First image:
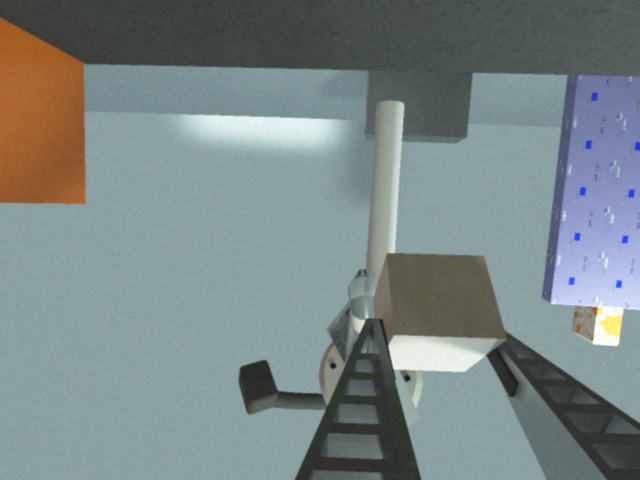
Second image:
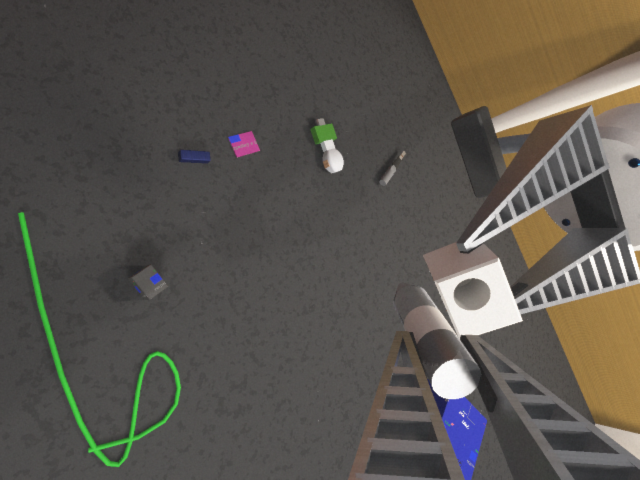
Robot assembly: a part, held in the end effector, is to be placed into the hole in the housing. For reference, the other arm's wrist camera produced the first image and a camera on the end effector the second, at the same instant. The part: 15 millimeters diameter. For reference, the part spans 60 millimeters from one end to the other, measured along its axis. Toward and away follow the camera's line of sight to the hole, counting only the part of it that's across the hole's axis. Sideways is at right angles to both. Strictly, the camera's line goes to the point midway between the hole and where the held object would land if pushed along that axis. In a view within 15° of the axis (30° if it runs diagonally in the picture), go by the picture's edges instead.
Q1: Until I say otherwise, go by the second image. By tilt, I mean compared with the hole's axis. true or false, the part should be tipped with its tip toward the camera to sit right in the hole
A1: false
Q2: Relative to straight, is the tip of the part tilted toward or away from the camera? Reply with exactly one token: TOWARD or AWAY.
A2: TOWARD
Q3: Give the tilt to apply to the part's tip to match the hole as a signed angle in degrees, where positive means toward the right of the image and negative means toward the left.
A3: +8.1°
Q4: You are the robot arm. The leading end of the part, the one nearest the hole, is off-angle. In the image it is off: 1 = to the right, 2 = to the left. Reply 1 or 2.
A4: 2
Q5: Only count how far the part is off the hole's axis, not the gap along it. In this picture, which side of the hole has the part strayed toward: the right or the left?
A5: It has strayed toward the left.
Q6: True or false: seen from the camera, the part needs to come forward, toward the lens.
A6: False
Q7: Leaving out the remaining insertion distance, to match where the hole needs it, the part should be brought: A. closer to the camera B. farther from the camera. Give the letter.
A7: B
